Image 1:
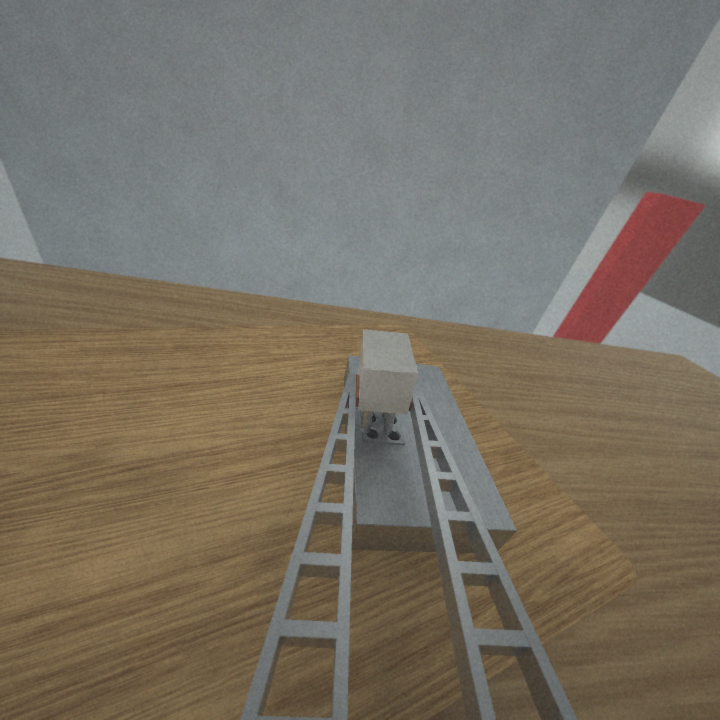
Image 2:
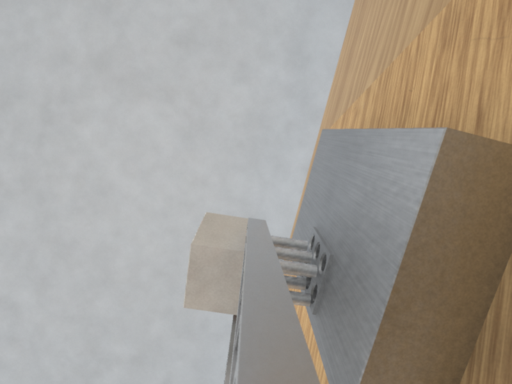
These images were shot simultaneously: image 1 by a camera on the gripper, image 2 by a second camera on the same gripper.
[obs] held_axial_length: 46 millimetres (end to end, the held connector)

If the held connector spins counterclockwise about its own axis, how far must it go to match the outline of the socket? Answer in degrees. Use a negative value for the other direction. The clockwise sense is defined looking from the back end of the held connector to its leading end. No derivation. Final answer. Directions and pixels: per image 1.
4
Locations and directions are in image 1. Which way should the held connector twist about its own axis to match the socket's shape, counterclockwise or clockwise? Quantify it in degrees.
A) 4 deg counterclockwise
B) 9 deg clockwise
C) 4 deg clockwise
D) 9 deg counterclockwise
A
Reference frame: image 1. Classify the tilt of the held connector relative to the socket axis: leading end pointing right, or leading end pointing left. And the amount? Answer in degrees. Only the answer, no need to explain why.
5 deg right
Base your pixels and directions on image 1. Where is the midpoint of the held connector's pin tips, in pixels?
[375, 415]
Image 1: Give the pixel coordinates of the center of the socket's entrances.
[380, 418]
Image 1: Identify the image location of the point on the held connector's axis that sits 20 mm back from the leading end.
[380, 389]
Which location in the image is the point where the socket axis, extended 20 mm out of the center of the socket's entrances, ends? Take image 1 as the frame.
[389, 392]
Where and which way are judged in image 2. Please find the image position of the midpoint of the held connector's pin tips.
[307, 271]
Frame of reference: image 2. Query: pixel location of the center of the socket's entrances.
[312, 265]
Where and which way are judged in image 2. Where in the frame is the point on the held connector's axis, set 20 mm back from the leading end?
[259, 264]
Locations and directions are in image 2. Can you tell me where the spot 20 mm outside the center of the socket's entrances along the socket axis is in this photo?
[264, 254]
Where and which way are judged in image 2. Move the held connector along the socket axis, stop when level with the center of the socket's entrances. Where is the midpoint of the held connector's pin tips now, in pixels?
[310, 271]
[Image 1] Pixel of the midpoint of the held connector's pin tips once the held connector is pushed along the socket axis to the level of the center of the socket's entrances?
[375, 416]
